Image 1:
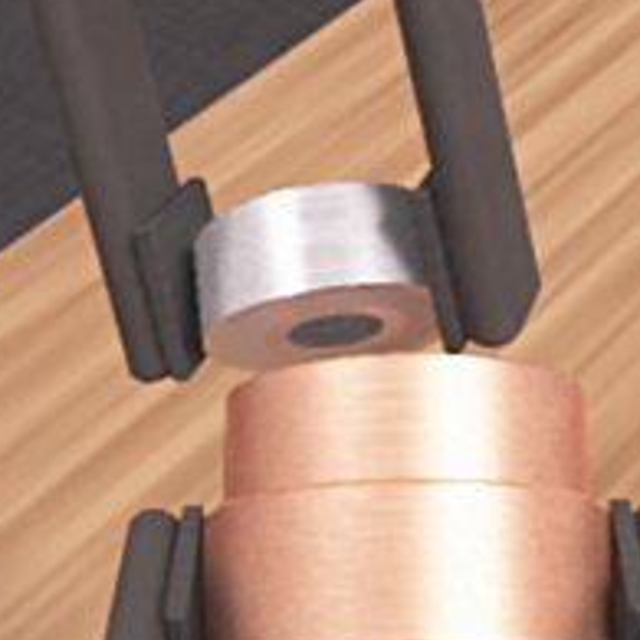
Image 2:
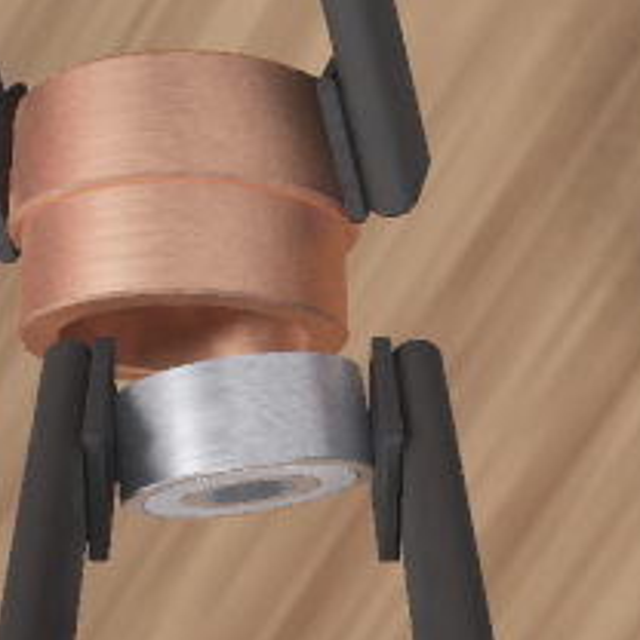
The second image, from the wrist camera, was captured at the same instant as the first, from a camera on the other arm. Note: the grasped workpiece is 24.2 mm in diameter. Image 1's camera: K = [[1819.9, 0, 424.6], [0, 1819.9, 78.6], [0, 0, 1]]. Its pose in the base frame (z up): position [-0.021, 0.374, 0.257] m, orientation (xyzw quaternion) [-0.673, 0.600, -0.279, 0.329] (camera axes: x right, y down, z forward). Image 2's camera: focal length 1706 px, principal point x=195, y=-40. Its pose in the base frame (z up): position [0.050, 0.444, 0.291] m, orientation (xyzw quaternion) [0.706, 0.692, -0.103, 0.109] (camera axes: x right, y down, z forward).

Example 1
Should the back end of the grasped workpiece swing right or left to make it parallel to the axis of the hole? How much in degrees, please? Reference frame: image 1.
7° right

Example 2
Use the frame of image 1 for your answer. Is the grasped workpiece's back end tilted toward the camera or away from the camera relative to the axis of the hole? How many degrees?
3° away

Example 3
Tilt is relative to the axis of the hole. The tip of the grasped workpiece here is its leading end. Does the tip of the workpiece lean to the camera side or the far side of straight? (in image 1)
It leans to the camera side, by 3°.

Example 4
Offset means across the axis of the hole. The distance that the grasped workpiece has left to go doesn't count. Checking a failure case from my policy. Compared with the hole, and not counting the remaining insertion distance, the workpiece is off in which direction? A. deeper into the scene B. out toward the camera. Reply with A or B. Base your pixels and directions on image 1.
B

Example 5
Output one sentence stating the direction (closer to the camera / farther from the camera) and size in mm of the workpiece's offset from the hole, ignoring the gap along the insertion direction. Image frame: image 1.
The workpiece is 2.2 mm closer to the camera.

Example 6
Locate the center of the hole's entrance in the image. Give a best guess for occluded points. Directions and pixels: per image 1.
x=405, y=397

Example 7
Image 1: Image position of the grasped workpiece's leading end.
x=335, y=330

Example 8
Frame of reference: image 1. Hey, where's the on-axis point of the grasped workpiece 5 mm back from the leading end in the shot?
x=328, y=280

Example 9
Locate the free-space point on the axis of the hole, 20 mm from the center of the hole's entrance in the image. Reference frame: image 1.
x=402, y=192

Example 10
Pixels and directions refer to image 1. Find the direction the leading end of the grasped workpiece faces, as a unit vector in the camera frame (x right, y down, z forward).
[0.14, 0.89, -0.44]

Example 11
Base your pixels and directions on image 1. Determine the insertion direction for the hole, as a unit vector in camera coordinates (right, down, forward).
[0.02, 0.92, -0.39]

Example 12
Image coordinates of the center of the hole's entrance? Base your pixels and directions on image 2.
x=182, y=342

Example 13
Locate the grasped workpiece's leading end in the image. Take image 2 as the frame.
x=235, y=389

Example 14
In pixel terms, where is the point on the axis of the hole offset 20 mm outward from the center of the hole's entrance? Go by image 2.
x=180, y=551

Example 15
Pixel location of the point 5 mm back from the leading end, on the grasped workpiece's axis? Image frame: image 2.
x=243, y=441

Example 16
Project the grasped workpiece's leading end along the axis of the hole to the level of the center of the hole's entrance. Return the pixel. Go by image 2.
x=235, y=330

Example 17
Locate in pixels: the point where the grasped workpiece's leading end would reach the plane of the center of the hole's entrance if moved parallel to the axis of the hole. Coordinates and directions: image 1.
x=335, y=392

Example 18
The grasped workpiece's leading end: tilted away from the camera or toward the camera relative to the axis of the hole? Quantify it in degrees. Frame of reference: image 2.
0°

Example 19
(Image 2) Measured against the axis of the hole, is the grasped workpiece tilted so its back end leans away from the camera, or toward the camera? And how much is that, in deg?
0°

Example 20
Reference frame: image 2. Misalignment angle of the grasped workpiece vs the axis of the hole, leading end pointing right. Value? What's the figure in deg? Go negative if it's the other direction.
-8
